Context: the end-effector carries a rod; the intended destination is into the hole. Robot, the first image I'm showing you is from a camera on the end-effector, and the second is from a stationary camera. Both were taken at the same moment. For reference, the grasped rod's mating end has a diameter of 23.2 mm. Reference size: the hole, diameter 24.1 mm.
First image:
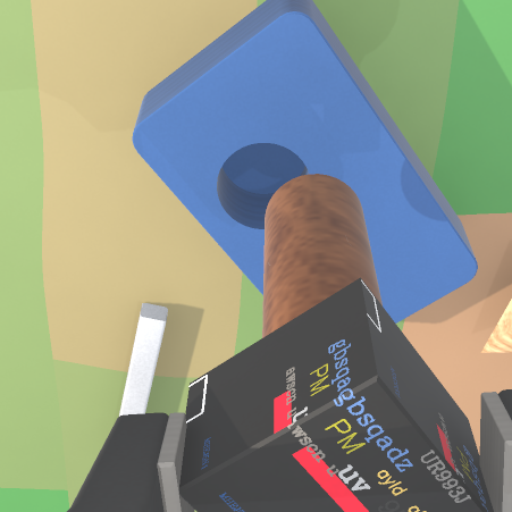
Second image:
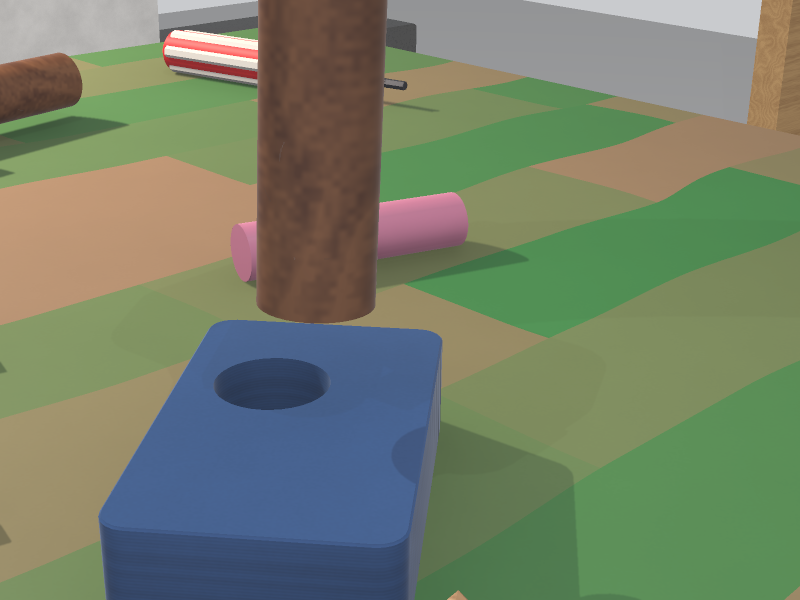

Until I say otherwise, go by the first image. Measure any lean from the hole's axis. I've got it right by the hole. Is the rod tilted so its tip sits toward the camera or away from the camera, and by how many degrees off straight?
Tip away from the camera, 4°
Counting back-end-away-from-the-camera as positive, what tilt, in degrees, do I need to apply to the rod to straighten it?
4 degrees
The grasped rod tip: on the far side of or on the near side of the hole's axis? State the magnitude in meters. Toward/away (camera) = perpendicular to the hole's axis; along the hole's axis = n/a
0.0007 m to the near side
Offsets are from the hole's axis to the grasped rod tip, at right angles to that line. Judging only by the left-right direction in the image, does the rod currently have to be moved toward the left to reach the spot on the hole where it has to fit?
Yes
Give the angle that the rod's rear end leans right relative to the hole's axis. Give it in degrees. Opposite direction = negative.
-1
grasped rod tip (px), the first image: (314, 220)
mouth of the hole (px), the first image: (263, 187)
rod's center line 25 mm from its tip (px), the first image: (318, 270)
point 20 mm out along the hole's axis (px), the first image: (264, 225)
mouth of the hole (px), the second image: (272, 382)
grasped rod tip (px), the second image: (316, 302)
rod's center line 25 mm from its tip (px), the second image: (319, 177)
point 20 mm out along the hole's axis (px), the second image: (269, 292)
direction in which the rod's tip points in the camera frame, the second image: [-0.04, 0.94, 0.33]
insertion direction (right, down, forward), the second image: [-0.01, 0.92, 0.38]
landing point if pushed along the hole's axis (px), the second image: (317, 398)
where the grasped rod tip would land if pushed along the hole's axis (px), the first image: (309, 181)
